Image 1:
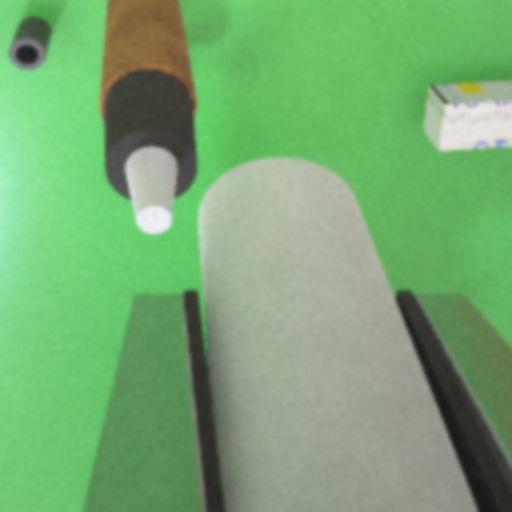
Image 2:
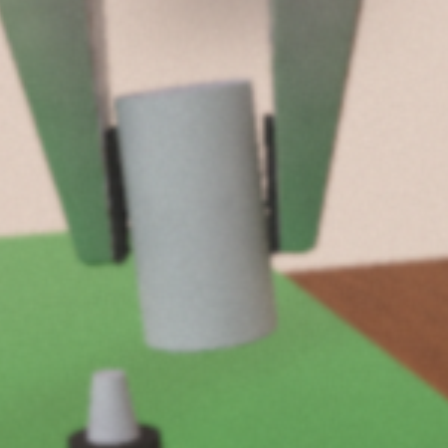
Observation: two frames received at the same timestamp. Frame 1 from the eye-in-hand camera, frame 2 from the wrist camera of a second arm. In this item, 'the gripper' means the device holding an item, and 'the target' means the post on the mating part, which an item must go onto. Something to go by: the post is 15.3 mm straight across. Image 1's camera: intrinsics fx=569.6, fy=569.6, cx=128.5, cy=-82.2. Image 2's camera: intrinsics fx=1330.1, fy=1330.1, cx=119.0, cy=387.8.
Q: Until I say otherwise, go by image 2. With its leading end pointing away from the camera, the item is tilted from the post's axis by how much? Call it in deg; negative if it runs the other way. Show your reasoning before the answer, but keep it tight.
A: If it were straight, the item would be seen about 78° from end-on
It's seen about 76° from end-on
Its rear end leans 78 - 76 = 2° toward the camera, so its leading end points away from the camera
=> 2

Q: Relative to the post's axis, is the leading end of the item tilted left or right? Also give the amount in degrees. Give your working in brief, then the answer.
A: Leading end at (211, 334)
30 mm back along its center line: (186, 125)
If it were straight, that would be at (199, 124)
The difference has a component of 12.9 px left
At about 7.21 px/mm, that's 12.9 / 7.21 = 1.8 mm
Its rear end leans asin(1.8 / 30) = 3° that way, so its leading end points right
=> right, 3°

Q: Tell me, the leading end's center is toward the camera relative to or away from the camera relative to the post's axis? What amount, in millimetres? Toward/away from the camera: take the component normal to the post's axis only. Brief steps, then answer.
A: Image 2: leading end at (211, 334), post at (108, 373)
Image 1: leading end at (277, 217), post at (154, 220)
Let g be the gap along the axis, d the offset away from image 2's camera, and s the offset to the right in image 2
s ≈ 15.2 mm
In image 2 it looks 4.5 mm out along the axis: 0.97 g + 0.24 d - 0.01 s = 4.5
In image 1 it looks 0.3 mm out along the axis: 0.73 g - 0.69 d - 0.02 s = 0.3
Solving: g = 4.0 mm, d = 3.3 mm
=> away, 3.3 mm
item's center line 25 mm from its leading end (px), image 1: (334, 475)
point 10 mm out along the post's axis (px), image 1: (157, 291)
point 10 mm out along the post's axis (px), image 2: (103, 305)
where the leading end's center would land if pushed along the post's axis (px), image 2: (213, 361)
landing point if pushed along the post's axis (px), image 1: (269, 192)
